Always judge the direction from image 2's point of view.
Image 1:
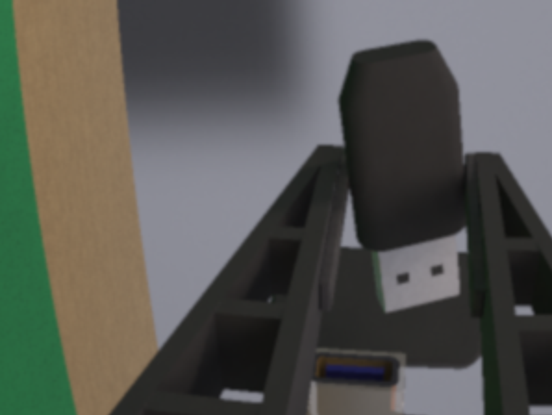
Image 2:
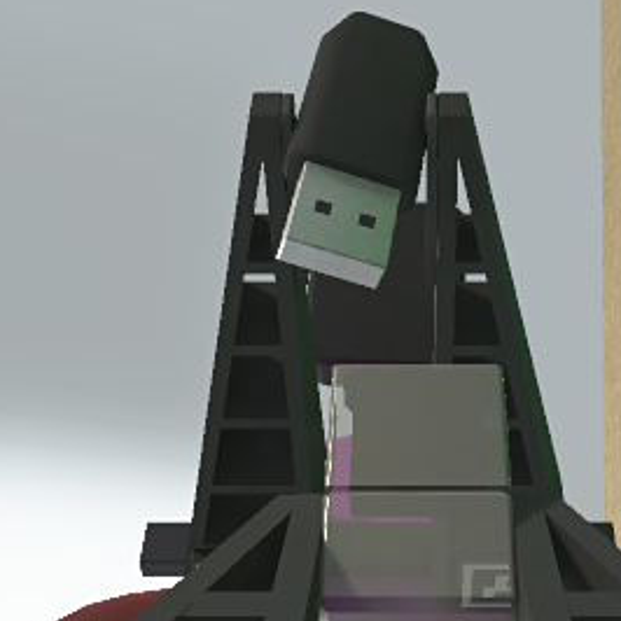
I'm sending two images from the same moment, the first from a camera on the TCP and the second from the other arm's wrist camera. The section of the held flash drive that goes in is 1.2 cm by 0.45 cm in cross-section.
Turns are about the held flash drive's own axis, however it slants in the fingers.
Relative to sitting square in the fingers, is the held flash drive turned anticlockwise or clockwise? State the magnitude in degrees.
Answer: clockwise, 18°
